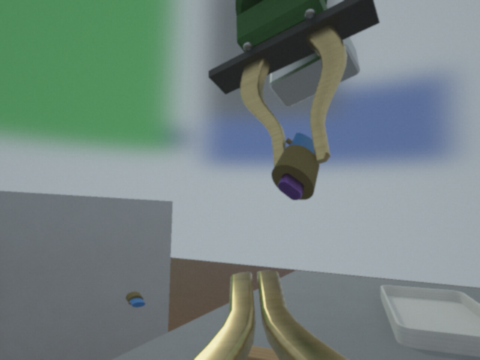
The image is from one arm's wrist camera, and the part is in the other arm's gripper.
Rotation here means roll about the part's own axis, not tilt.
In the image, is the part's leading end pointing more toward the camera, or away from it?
Toward

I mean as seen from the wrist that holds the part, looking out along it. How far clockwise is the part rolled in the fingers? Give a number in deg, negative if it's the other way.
30

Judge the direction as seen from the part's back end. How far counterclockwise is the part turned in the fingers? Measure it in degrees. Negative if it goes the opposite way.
-30

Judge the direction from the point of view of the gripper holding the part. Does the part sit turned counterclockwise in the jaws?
No

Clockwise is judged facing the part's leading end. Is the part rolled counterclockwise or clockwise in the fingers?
Counterclockwise
